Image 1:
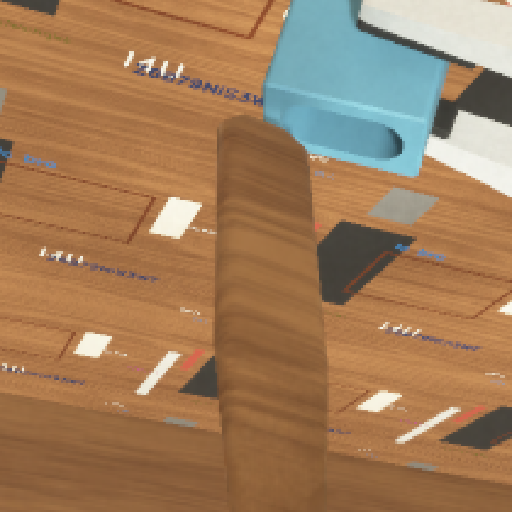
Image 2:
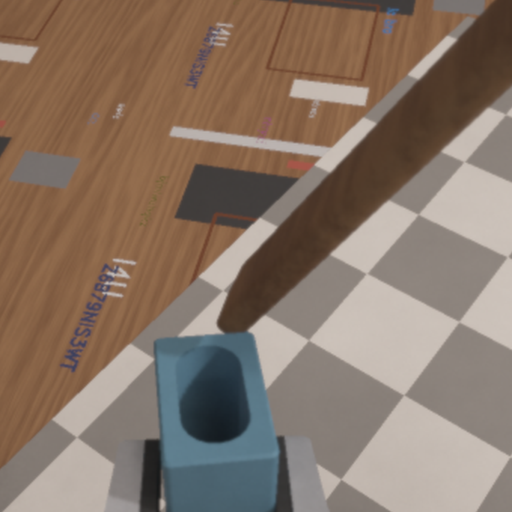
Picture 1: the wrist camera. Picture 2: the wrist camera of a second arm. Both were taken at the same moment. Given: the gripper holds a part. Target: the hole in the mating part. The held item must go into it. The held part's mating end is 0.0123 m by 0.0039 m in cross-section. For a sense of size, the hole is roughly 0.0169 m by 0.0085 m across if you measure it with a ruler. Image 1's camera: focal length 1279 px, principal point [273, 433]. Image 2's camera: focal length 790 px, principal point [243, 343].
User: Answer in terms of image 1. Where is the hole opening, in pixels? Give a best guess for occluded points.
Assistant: [341, 133]

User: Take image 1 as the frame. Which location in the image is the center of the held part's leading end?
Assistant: [262, 129]

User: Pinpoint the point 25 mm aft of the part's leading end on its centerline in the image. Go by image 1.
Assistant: [266, 232]

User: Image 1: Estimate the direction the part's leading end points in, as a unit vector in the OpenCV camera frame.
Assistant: [-0.03, -0.65, 0.76]

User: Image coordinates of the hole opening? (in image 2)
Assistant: [211, 391]

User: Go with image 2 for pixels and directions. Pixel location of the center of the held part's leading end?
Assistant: [229, 312]

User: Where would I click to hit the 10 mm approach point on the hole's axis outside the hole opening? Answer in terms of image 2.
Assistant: [211, 330]

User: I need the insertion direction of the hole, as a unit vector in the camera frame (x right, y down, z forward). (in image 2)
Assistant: [-0.02, 0.74, 0.67]

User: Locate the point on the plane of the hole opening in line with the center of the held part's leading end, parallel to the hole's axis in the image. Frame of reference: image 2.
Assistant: [229, 337]

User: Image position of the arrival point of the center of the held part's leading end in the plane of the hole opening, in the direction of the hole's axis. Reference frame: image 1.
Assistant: [271, 101]

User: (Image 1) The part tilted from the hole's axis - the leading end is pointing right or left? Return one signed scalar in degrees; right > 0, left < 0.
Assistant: -11

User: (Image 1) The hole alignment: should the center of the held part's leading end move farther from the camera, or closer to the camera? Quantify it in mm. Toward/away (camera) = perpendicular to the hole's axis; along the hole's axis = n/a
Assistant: 1.7 mm farther

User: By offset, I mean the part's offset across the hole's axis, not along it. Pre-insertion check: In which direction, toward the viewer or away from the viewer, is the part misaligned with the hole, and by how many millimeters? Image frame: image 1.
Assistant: Toward the viewer, 1.7 mm

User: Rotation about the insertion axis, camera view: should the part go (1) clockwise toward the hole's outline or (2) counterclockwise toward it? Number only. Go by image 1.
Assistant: 2

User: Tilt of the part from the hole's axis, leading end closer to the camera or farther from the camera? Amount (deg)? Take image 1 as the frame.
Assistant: 31° farther

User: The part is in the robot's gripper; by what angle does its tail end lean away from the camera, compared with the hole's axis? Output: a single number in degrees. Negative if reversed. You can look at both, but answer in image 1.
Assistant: -31
